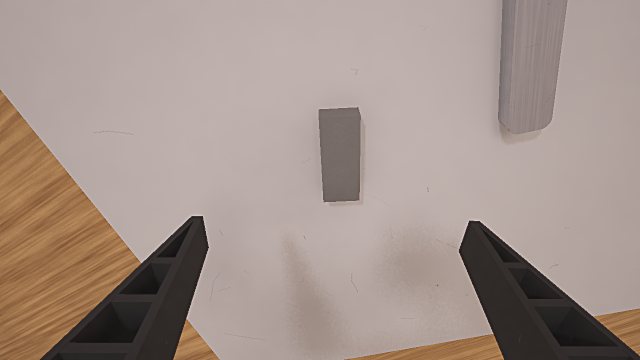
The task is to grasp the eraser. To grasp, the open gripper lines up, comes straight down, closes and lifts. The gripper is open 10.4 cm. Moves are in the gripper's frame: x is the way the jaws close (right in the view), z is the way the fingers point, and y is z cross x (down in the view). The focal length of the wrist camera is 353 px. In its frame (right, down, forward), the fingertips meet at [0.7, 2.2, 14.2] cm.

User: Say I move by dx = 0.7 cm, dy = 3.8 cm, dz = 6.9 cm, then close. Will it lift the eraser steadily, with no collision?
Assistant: No

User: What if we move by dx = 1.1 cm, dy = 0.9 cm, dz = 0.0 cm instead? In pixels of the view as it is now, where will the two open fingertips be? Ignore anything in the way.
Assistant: [235, 248] and [483, 252]

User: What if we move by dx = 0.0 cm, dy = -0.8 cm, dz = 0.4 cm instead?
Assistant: [205, 210] and [464, 215]

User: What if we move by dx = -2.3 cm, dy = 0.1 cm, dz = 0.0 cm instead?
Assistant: [148, 232] and [407, 237]

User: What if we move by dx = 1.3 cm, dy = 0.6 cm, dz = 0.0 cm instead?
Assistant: [239, 243] and [489, 247]

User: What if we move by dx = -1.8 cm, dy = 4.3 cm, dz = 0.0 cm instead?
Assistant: [179, 301] and [402, 303]

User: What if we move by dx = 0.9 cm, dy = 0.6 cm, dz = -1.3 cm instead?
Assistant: [224, 268] and [495, 272]

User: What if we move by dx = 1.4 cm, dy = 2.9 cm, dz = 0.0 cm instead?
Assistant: [247, 282] and [477, 285]
